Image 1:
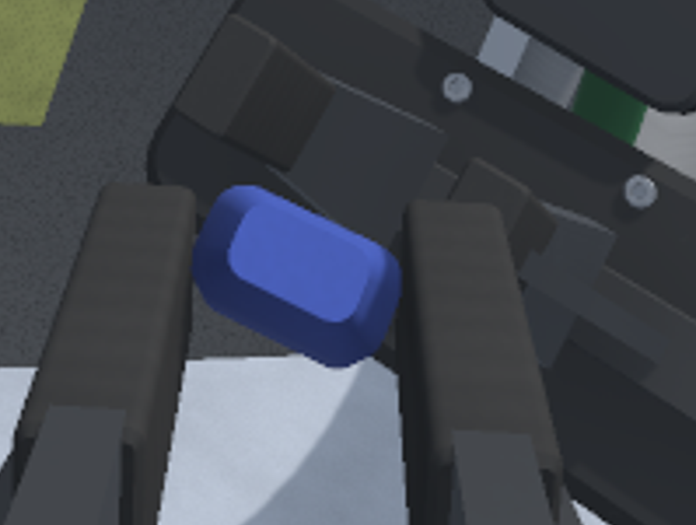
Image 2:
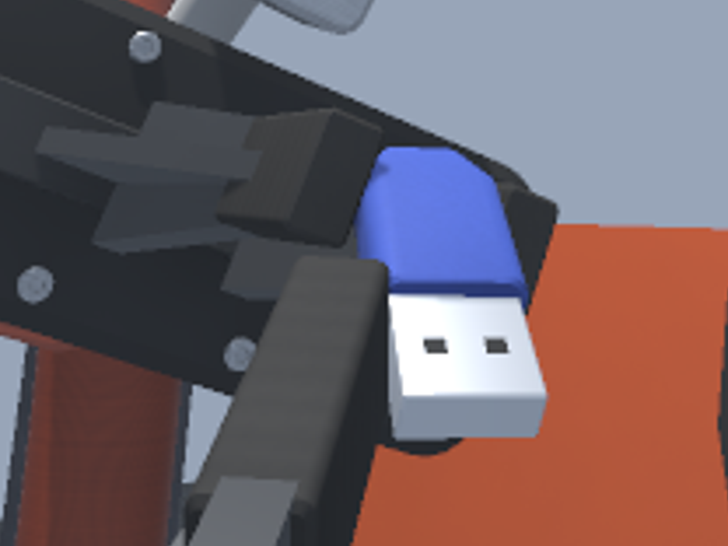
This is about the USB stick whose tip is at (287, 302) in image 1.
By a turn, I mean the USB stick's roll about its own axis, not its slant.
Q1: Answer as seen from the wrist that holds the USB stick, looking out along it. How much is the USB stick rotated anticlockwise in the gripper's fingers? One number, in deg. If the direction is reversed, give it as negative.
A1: -21
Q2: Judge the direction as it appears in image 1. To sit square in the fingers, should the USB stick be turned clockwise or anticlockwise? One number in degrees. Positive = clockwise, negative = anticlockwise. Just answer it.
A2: -21
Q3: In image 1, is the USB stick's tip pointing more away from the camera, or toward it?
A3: Away
